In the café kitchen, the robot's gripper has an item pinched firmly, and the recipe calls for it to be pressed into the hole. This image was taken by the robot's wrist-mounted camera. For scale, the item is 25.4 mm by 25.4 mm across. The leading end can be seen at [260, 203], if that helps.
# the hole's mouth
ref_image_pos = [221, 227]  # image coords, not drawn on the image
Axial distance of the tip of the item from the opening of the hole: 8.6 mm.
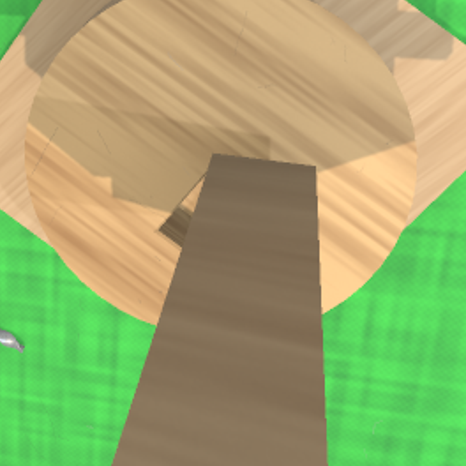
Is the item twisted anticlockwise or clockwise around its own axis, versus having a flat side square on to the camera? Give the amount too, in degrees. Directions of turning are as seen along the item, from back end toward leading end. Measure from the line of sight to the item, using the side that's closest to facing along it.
3.6° anticlockwise
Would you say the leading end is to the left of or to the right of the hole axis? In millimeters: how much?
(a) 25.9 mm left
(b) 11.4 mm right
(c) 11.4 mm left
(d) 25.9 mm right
b
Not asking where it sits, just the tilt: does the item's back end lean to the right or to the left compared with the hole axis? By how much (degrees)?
11.2° left
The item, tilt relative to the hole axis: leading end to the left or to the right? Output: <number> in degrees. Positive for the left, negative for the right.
-11.2
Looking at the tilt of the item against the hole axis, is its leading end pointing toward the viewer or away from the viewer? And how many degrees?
1.9° toward
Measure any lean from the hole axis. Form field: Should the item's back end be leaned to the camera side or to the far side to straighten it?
The back end should be leaned 1.9° to the camera side.
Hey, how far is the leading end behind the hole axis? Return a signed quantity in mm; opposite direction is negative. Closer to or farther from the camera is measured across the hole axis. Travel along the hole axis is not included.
-10.5
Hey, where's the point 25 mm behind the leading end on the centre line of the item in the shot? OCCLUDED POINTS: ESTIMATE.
[252, 262]
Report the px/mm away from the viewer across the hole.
3.2
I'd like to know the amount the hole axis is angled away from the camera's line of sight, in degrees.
30.0
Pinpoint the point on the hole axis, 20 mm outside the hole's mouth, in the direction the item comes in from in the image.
[226, 269]
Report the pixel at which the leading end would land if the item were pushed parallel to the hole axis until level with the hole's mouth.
[256, 188]
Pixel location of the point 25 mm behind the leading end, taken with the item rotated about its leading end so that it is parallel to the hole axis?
[274, 258]
